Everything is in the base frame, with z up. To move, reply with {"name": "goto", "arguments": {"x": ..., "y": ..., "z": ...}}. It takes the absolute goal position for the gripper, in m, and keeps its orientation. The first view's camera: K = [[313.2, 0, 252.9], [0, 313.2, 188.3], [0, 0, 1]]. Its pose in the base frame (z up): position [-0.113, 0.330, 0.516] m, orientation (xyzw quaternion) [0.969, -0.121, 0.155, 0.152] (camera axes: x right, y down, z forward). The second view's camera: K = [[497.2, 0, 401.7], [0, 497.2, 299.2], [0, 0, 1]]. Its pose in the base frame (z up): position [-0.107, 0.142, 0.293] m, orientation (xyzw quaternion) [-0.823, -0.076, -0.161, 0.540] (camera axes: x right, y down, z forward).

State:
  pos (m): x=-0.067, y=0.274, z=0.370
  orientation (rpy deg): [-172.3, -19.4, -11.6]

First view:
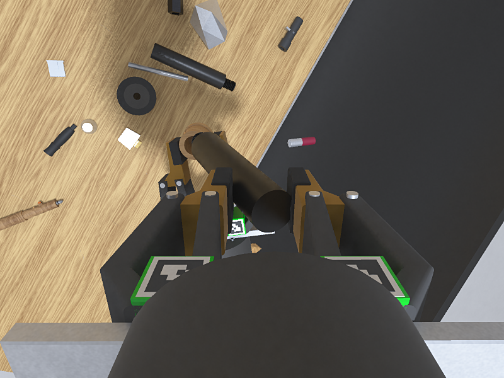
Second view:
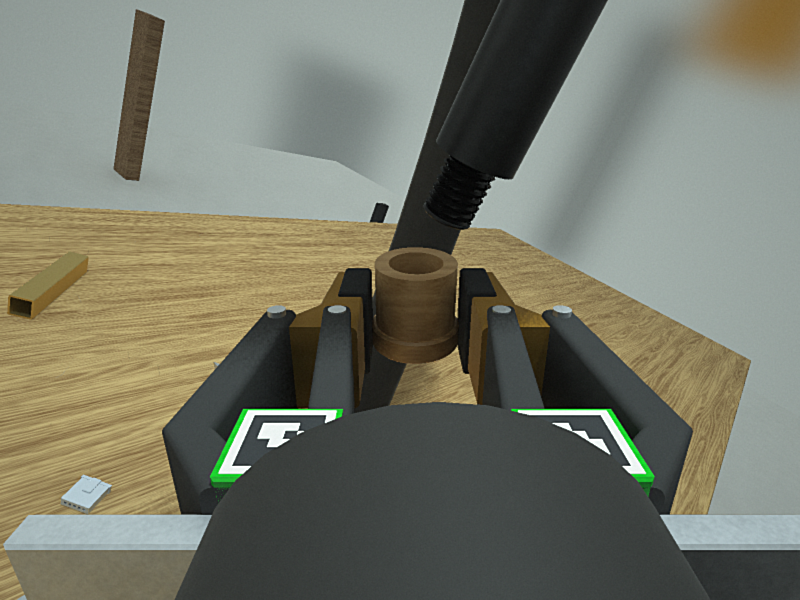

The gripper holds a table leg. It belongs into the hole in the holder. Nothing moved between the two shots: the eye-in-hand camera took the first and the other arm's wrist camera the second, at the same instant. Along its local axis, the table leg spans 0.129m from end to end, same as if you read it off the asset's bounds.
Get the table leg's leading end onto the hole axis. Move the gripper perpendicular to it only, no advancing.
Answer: {"name": "goto", "arguments": {"x": -0.076, "y": 0.269, "z": 0.366}}
